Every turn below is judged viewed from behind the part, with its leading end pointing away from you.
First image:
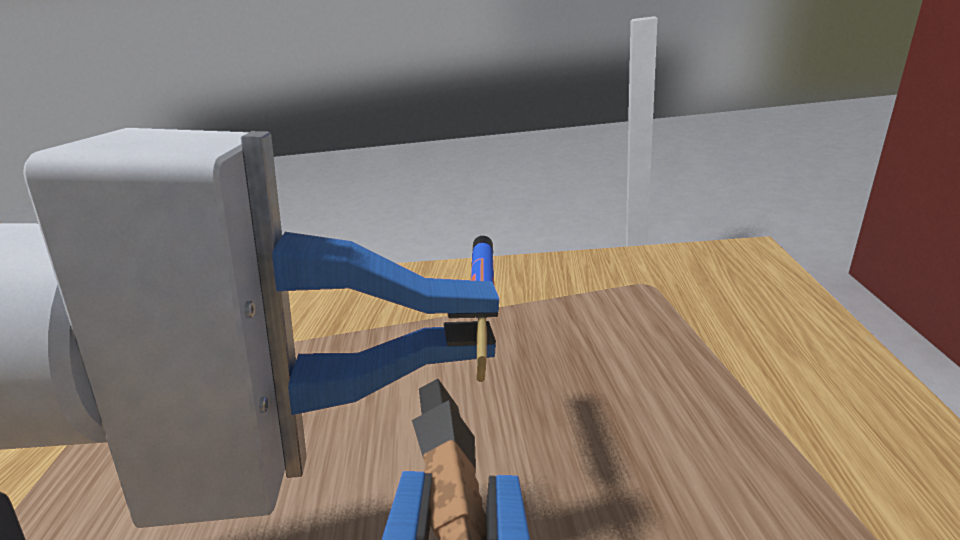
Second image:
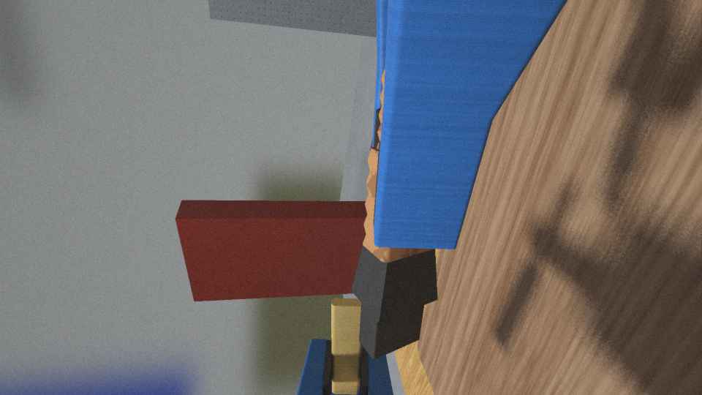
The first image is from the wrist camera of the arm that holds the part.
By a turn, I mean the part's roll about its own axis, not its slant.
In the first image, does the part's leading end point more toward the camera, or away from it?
away
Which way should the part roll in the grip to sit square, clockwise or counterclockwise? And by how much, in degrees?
30° clockwise
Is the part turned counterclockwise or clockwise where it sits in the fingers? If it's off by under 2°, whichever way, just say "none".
counterclockwise
